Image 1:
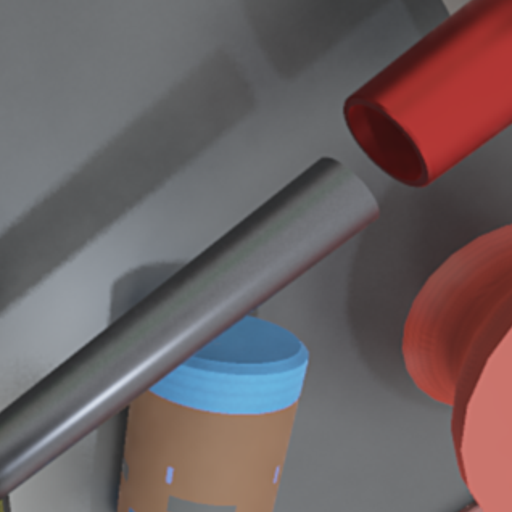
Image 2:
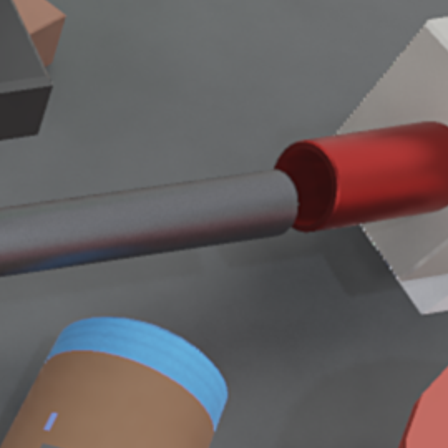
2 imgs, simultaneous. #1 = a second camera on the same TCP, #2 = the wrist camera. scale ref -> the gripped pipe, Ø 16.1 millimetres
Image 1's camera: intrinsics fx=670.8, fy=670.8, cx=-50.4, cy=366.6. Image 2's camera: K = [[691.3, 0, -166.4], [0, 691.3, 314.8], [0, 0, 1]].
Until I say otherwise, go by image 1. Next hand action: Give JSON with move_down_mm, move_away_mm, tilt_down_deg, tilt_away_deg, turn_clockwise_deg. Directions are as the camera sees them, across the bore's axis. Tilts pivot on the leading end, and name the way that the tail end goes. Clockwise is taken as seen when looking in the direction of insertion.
{"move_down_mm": -2.8, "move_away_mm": -1.6, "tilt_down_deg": -1, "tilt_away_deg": 1, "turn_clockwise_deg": 0}
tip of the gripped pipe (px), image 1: (348, 188)
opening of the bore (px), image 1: (383, 143)
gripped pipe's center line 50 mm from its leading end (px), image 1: (141, 347)
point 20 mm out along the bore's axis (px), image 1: (291, 213)
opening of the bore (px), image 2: (302, 187)
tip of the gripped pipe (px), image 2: (272, 203)
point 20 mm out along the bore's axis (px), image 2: (223, 199)
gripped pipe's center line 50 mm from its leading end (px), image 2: (73, 232)
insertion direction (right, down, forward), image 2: [0.99, -0.16, 0.05]
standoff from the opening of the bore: 9.2 mm
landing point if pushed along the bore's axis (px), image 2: (308, 197)
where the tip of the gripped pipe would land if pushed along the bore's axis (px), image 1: (391, 156)
